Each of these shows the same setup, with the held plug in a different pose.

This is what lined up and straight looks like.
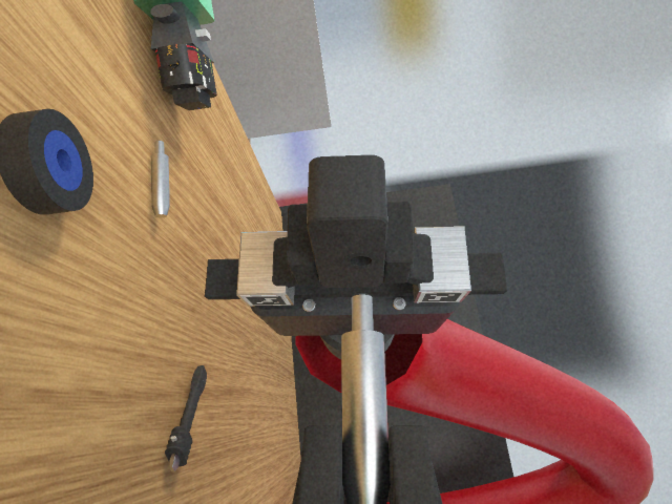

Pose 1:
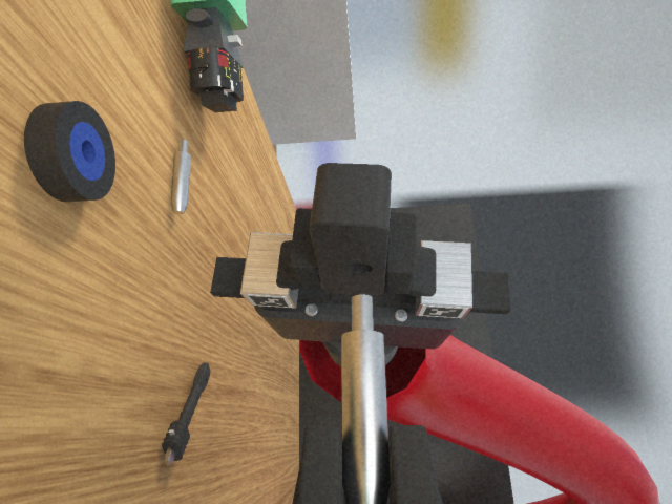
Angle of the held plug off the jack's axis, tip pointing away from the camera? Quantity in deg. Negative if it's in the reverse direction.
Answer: -1
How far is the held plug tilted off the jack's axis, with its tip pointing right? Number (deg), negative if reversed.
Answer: -5
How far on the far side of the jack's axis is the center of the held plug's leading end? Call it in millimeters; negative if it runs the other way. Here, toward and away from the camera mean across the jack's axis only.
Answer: -2.0
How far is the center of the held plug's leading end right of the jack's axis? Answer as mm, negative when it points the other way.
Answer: 0.4
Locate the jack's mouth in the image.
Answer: (362, 268)

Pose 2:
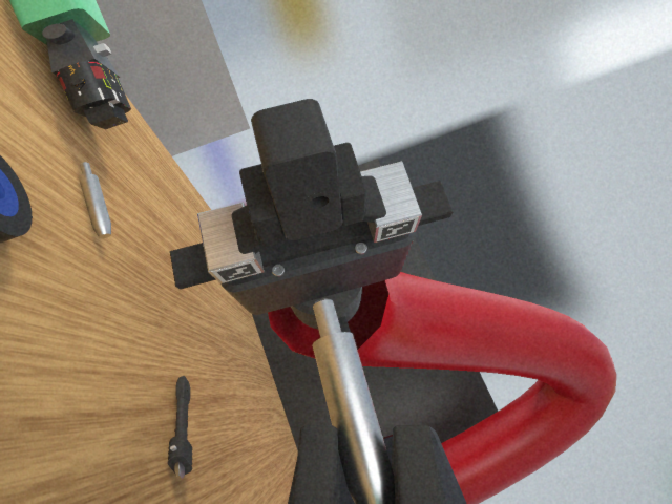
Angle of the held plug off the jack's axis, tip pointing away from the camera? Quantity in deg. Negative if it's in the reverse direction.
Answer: 2
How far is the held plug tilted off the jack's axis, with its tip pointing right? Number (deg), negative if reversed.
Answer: 0
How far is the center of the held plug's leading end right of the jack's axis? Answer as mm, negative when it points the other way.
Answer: -6.7
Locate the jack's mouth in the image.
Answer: (319, 202)

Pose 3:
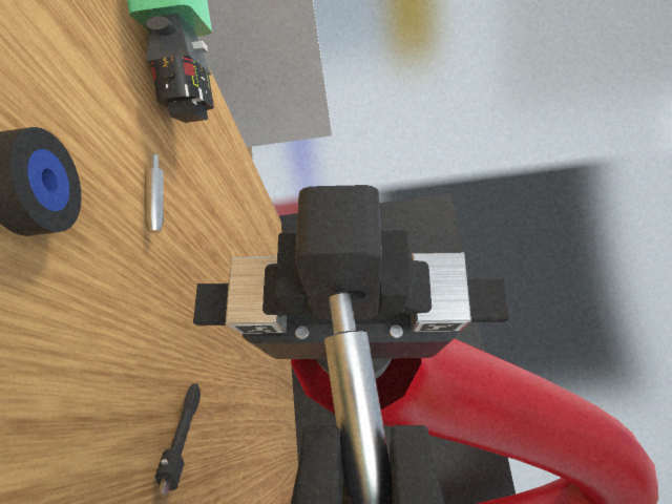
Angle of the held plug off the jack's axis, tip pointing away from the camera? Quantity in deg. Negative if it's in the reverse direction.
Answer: -8
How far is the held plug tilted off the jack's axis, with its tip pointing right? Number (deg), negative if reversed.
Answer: -9
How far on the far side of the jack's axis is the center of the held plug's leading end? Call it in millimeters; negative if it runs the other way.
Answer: -2.1
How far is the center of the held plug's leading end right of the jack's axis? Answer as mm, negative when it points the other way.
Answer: -3.9
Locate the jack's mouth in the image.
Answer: (354, 294)

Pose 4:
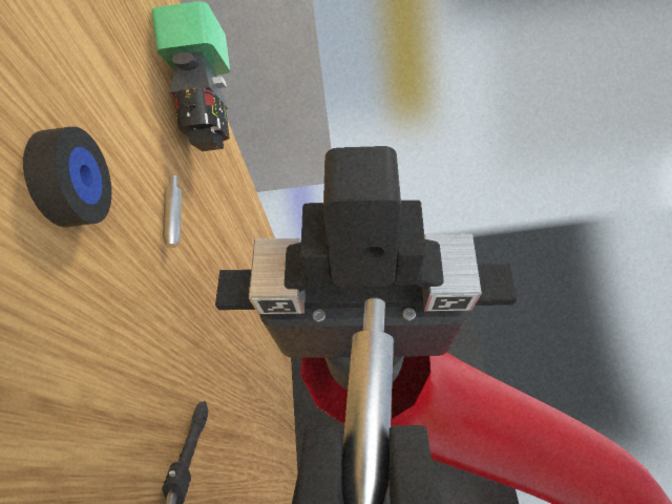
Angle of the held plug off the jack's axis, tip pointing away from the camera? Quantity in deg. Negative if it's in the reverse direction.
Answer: -1
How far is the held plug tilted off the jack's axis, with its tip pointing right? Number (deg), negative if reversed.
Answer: 5
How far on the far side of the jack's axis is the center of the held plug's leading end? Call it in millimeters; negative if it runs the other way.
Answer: 3.9
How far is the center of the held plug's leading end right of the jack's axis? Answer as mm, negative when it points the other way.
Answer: -0.2
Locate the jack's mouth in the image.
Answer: (373, 252)

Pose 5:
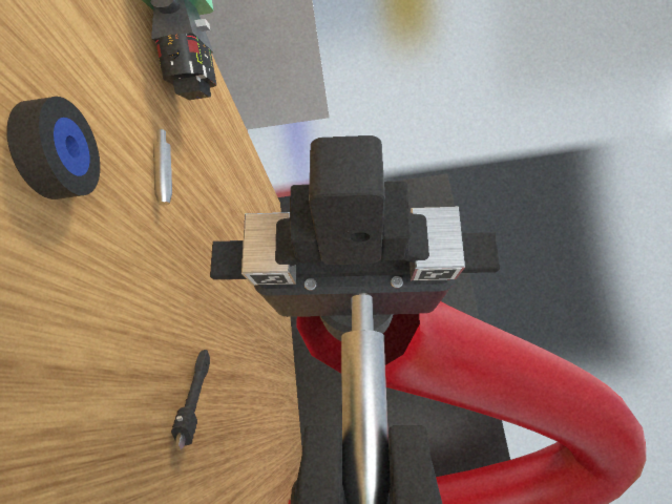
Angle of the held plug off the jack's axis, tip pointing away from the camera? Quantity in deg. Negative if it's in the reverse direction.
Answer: 1
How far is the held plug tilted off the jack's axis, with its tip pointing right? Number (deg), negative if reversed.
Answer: 0
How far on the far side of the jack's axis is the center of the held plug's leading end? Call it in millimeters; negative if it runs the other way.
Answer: -3.8
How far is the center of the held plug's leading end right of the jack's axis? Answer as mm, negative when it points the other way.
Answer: 0.0
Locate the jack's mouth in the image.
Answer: (359, 237)
